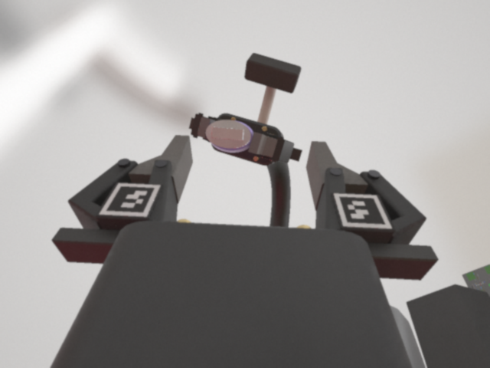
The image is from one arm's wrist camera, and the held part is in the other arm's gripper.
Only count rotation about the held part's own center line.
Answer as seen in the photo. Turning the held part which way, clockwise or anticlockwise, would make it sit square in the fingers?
Clockwise
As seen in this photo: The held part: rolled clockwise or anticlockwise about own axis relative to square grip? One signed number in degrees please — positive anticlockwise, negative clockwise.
11.8
